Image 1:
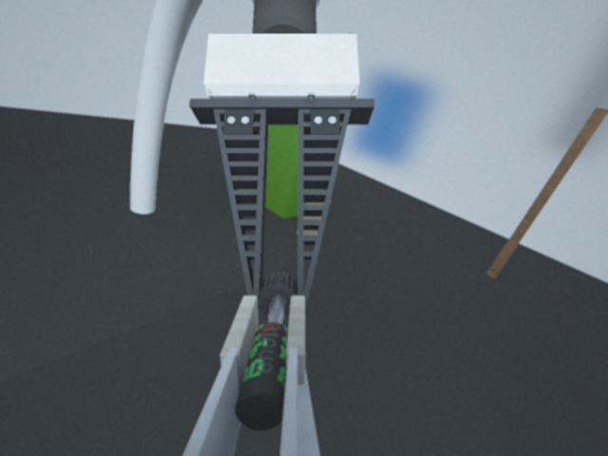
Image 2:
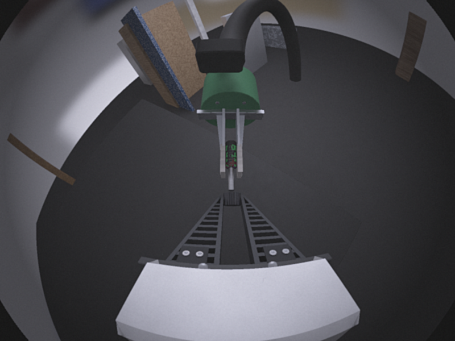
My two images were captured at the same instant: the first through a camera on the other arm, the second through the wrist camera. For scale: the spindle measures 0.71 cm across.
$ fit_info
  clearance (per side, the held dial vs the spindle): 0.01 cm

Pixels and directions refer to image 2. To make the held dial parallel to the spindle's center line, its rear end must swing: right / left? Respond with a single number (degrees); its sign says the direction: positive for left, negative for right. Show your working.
Leading end at [232, 193]
10 mm back along its center line: [232, 202]
If it were straight, that would be at [232, 202]
The difference has a component of 0.0 px left
At about 0.9 px/mm, that's 0.0 / 0.9 = 0.0 mm
Its rear end leans asin(0.0 / 10) = 0° that way
Answer: 0

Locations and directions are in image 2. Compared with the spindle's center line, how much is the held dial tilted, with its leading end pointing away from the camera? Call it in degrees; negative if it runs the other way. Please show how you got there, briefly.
If it were straight, the held dial would be seen about 80° from end-on
It's seen about 80° from end-on
Its rear end leans 80 - 80 = 0°
Answer: 0

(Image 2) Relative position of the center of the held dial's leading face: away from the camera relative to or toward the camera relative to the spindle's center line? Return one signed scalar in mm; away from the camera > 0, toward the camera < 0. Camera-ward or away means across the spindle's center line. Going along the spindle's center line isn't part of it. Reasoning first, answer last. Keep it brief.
Image 2: leading end at [232, 193], spindle at [231, 190]
Image 1: leading end at [277, 301], spindle at [278, 300]
Let g be the gap along the axis, d the offset away from image 2's camera, and s the offset to the right in image 2
s ≈ 0.7 mm
In image 2 it looks 3.2 mm out along the axis: 0.98 g + 0.19 d = 3.2
In image 1 it looks -0.5 mm out along the axis: 0.5 g - 0.86 d - 0.12 s = -0.5
Solving: g = 2.9 mm, d = 2.1 mm
Answer: 2.1
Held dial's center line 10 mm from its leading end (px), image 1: [279, 291]
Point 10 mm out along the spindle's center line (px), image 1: [280, 290]
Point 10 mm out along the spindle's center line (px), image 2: [231, 199]
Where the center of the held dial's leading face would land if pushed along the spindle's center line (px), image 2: [232, 191]
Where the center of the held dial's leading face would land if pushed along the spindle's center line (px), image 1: [277, 304]

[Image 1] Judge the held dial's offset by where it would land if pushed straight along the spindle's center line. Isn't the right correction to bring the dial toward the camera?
Yes

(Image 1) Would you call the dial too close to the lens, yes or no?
No
